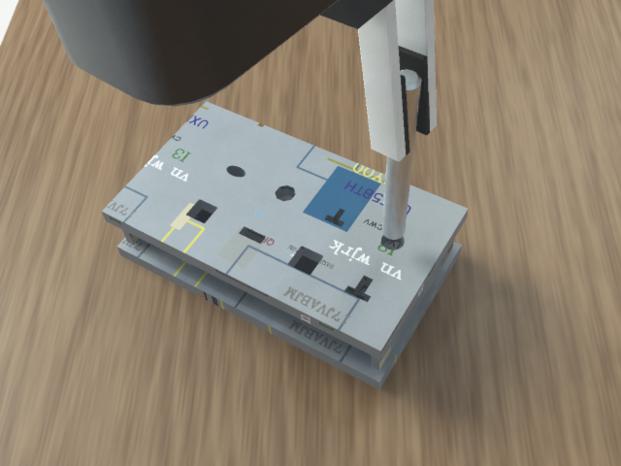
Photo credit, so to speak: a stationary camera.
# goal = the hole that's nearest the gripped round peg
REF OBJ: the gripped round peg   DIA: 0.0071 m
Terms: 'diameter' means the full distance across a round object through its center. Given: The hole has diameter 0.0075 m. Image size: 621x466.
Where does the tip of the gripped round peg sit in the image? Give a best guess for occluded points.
(393, 231)

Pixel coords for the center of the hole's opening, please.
(392, 240)

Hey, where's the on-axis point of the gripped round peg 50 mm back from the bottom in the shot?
(403, 122)

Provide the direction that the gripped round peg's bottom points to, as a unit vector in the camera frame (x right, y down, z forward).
[0.04, 0.56, 0.82]

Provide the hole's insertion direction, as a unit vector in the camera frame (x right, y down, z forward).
[0.05, 0.60, 0.80]

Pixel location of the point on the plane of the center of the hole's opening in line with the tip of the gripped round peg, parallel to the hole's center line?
(392, 246)

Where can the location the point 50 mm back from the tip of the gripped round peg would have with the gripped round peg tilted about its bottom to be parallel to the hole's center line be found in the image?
(399, 116)

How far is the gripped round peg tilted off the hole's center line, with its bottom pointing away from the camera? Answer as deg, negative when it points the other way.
2

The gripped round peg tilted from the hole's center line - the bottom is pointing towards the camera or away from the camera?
Away

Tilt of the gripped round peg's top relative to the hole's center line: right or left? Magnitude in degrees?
Right, 1°

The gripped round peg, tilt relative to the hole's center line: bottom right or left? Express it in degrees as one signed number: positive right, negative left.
-1

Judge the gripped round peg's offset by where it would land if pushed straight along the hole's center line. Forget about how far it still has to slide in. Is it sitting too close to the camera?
Yes

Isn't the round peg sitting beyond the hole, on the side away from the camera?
No

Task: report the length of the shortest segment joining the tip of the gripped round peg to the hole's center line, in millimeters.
2.3 mm
